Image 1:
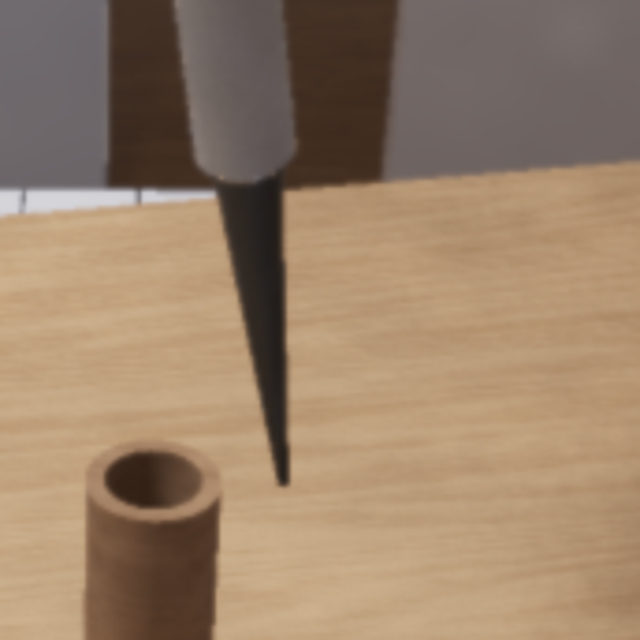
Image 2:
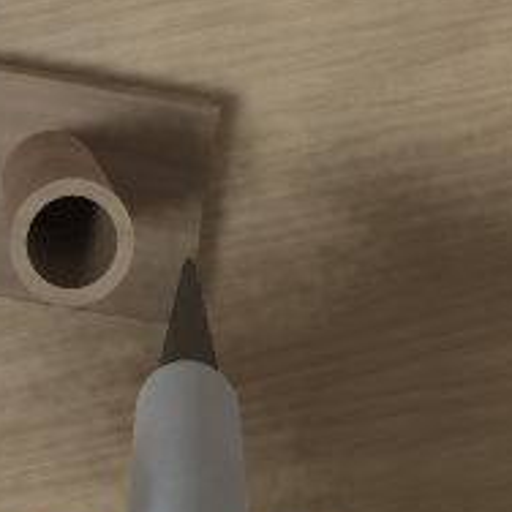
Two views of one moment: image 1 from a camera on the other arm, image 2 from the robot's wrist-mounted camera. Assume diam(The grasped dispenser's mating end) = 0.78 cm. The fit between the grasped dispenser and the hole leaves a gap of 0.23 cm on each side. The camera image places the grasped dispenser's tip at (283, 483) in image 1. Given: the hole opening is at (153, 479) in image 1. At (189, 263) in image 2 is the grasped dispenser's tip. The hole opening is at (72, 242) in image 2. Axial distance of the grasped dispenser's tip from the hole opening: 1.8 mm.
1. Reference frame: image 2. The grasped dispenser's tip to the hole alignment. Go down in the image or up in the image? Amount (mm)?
2.7 mm up

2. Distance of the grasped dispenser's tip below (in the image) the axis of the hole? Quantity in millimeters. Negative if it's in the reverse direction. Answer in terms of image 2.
2.7
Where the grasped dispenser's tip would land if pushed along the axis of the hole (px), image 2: (187, 261)

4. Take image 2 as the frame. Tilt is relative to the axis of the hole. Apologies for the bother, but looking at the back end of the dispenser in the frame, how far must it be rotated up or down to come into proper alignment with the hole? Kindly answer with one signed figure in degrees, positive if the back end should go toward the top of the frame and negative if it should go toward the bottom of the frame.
+6°
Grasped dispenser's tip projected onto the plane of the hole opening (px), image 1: (282, 494)
